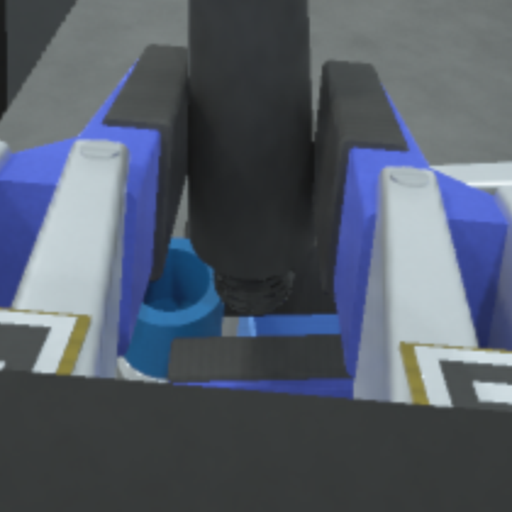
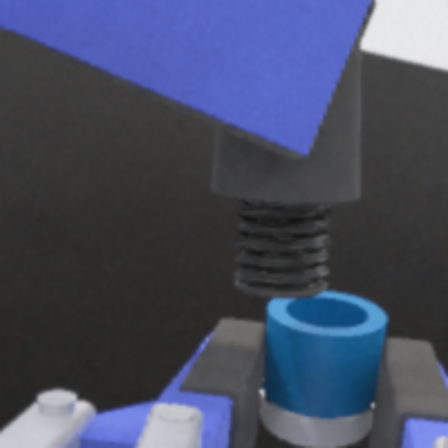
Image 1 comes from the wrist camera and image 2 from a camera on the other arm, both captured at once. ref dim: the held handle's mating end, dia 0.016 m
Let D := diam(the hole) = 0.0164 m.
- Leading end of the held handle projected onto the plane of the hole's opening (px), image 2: [276, 341]
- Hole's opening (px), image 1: [171, 279]
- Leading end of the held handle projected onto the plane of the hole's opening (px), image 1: [250, 316]
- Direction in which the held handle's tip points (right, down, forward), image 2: [-0.06, 0.97, 0.25]
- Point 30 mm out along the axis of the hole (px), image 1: [174, 171]
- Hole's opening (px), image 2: [327, 311]
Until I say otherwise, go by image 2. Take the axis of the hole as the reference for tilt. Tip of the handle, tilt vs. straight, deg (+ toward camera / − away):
5.1°
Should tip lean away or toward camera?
away
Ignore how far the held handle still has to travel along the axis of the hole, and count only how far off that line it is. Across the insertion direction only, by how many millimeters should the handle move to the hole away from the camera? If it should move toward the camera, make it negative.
+16.5 mm
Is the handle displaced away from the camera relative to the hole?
No
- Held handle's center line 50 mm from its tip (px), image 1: [249, 80]
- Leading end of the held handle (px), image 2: [281, 287]
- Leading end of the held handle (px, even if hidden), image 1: [253, 282]
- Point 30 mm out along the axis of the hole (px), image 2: [343, 157]
